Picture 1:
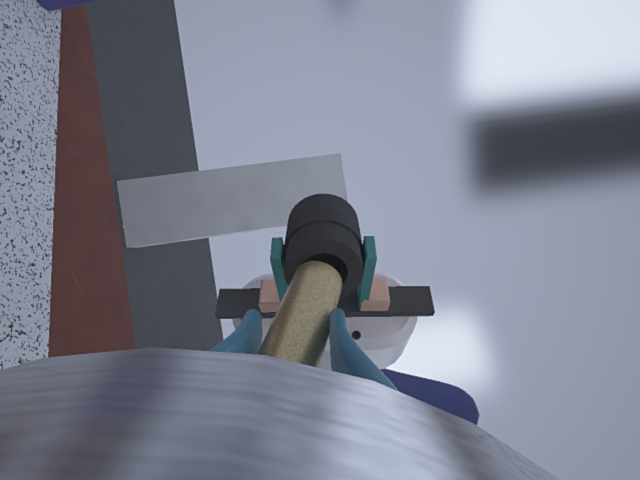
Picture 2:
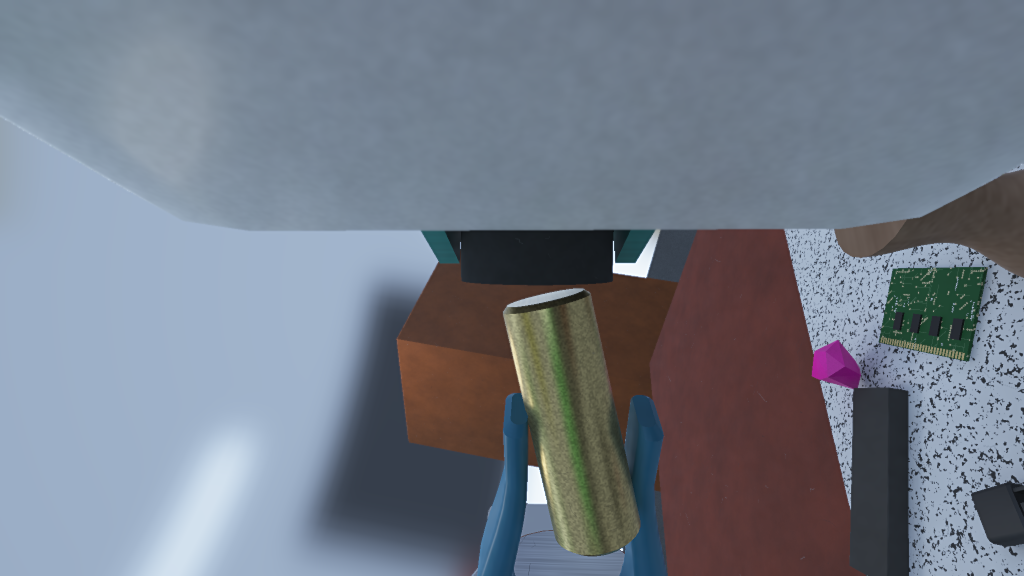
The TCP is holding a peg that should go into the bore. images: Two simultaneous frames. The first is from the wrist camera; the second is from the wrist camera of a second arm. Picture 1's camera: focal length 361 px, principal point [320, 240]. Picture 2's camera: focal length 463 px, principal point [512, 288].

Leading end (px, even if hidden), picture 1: [318, 279]
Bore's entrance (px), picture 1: [323, 273]
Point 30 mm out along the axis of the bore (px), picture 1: [324, 324]
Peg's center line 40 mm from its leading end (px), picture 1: [291, 353]
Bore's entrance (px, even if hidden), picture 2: [536, 280]
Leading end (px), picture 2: [545, 297]
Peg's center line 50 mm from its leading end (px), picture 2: [591, 502]
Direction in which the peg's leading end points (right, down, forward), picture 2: [-0.22, -0.97, -0.07]
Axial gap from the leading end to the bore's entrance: 4.0 mm
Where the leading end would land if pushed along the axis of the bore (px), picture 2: [545, 280]
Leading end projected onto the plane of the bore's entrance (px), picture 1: [318, 273]
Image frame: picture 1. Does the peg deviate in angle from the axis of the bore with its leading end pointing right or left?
Right
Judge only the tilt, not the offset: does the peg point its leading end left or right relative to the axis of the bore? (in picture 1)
Right
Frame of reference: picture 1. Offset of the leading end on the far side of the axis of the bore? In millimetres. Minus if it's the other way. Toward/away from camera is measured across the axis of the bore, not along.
0.2
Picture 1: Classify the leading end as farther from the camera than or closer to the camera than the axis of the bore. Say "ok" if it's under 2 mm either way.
ok
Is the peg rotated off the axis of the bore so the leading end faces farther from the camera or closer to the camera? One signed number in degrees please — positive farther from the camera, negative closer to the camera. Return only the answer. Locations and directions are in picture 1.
0.1
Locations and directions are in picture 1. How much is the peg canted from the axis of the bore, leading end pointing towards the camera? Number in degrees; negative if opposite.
-0.1
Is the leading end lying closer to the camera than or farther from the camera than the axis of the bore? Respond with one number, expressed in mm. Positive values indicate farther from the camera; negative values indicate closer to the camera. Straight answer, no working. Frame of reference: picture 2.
-0.1
